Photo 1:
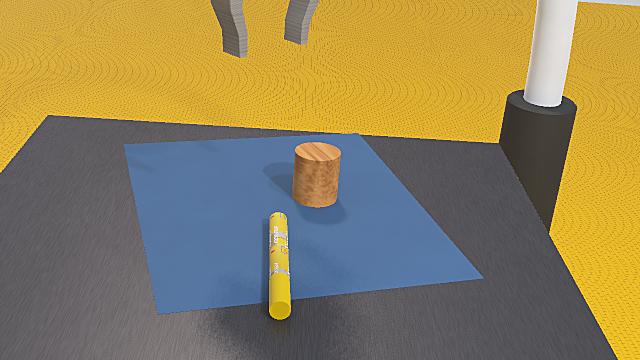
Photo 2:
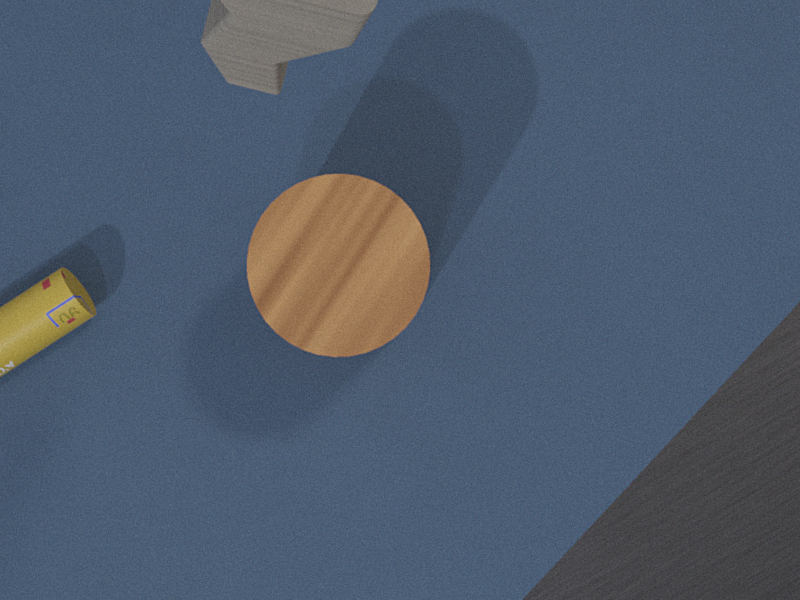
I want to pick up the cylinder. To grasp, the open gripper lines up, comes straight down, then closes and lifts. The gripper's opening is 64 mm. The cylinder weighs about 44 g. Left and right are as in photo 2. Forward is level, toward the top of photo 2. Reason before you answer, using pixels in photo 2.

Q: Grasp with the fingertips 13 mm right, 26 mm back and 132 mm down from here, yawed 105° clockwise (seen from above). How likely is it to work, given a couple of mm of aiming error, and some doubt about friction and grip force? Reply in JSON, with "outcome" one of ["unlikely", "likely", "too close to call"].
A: Open fingertips: (192, 329) and (308, 120)
Their height above the table: 19 mm
Way in: clear.
The fingers overlap it by 29 mm from their tips.
They meet a corner or a slope.
That's too steep for friction to hold.
Answer: {"outcome": "unlikely"}
